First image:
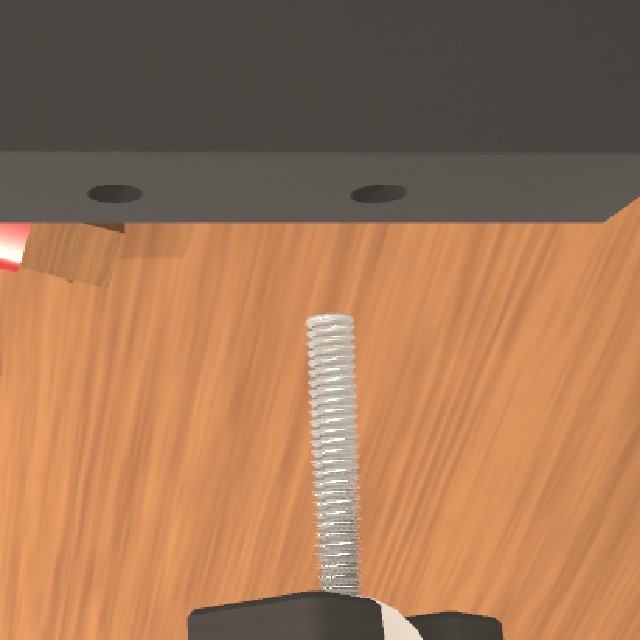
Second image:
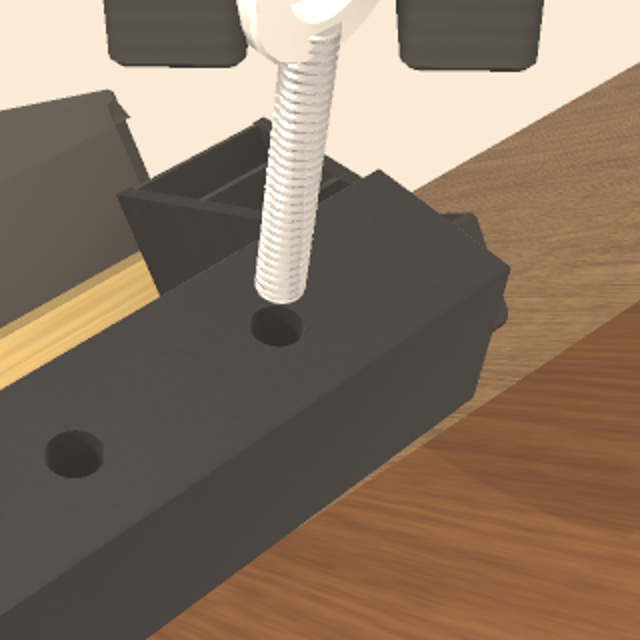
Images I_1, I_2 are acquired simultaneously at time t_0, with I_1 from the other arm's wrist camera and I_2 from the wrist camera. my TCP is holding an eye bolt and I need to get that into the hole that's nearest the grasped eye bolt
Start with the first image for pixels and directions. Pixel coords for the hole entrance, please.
(378, 194)

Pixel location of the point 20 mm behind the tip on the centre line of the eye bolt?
(339, 565)

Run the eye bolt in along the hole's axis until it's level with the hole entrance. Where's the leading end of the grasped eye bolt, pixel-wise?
(325, 206)

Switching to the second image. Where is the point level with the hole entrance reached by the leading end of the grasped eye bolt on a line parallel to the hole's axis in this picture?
(269, 368)

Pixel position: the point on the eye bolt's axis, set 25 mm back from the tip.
(314, 13)

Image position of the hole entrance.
(277, 326)

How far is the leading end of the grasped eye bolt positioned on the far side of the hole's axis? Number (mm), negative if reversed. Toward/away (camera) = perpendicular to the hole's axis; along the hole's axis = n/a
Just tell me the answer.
-4.9

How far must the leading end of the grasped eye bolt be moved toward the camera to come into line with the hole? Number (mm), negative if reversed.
-4.9

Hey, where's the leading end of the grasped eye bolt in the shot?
(279, 287)

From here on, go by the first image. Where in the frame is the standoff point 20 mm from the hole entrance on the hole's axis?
(390, 439)

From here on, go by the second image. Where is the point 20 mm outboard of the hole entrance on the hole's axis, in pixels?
(299, 142)

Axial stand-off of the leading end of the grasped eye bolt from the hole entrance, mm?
9.6 mm

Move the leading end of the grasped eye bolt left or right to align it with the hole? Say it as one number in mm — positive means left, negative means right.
-0.2

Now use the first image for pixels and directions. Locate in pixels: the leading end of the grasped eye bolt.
(329, 317)
